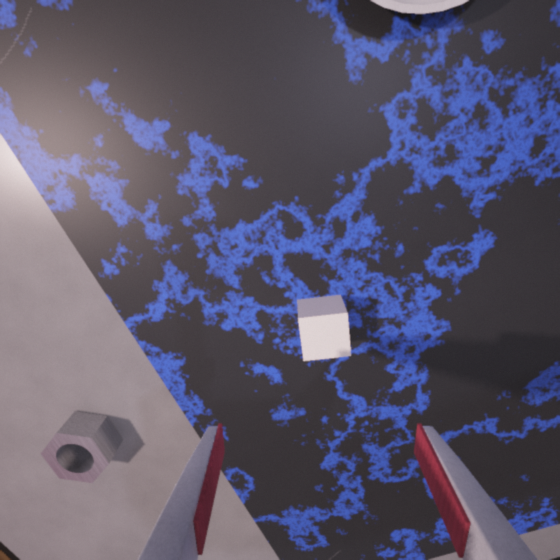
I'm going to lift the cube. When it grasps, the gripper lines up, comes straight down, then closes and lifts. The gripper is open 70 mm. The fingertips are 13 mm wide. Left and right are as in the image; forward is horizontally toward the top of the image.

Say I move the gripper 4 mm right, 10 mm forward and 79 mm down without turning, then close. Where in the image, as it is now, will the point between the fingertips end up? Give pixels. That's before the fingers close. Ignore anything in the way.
(315, 319)

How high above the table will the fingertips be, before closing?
13 mm

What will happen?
It's held firmly, and lifts cleanly.

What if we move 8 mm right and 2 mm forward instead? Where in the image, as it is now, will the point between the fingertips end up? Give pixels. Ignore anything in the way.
(341, 433)

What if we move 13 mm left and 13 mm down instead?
(284, 413)

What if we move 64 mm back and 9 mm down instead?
(312, 536)

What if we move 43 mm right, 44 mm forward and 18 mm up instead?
(487, 360)

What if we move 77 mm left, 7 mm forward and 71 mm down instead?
(169, 328)

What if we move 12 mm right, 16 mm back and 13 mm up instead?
(354, 503)

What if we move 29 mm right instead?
(397, 438)

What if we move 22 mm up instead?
(324, 491)
